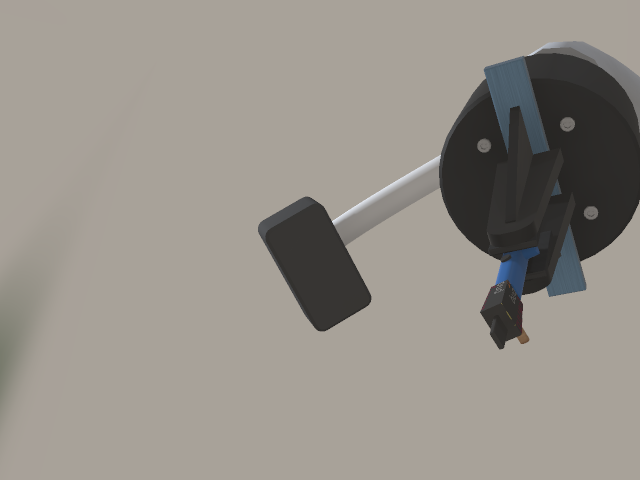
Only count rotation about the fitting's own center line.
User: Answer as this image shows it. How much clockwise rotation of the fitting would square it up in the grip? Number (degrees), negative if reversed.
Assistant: 14
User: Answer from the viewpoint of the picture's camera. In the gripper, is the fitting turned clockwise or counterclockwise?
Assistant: Counterclockwise
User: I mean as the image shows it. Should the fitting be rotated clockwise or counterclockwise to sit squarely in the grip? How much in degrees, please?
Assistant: Clockwise, 14 deg
